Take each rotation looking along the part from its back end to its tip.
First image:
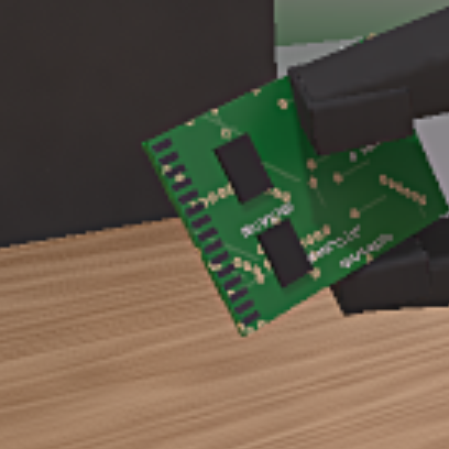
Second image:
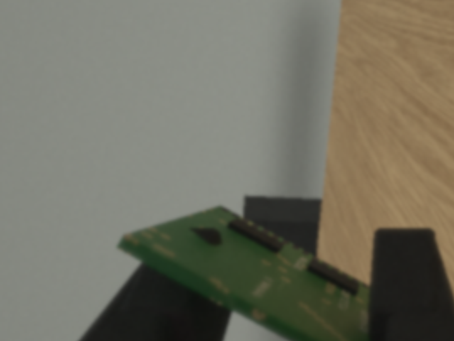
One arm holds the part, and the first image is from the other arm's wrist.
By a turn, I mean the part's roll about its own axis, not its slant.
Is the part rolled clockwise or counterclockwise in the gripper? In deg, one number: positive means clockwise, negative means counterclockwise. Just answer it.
+29
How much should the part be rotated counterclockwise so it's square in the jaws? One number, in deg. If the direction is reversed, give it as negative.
+29
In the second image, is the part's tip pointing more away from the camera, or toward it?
away
